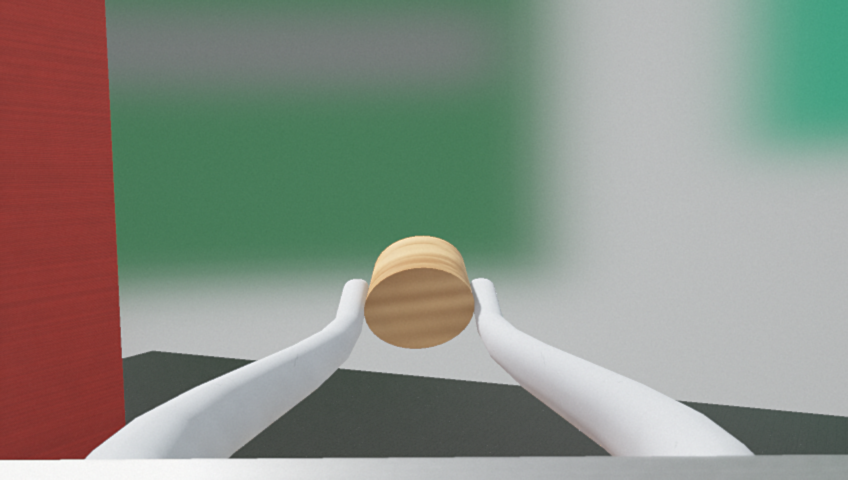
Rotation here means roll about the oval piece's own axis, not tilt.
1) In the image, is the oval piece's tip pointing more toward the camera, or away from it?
away
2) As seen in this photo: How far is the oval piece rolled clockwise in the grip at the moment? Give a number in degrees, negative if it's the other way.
-7
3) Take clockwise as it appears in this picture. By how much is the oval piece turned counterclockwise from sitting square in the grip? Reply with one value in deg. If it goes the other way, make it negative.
7
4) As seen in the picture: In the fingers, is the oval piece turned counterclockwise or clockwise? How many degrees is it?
counterclockwise, 7 deg
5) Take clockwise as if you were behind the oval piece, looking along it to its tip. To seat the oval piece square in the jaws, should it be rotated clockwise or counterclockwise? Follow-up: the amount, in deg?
clockwise, 7 deg
